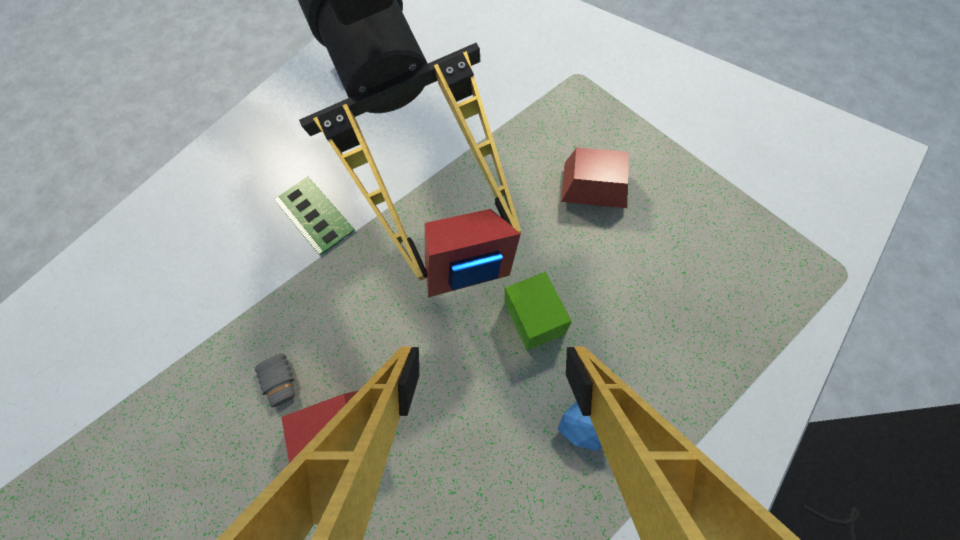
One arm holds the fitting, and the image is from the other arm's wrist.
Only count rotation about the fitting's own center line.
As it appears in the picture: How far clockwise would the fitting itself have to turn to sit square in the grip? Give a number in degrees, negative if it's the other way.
-18.3
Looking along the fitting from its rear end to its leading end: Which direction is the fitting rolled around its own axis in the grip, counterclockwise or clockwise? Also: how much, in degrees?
counterclockwise, 18.3 deg
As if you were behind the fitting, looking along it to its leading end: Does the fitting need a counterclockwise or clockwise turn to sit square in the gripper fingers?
clockwise
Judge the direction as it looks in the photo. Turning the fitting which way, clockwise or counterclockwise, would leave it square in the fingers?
counterclockwise
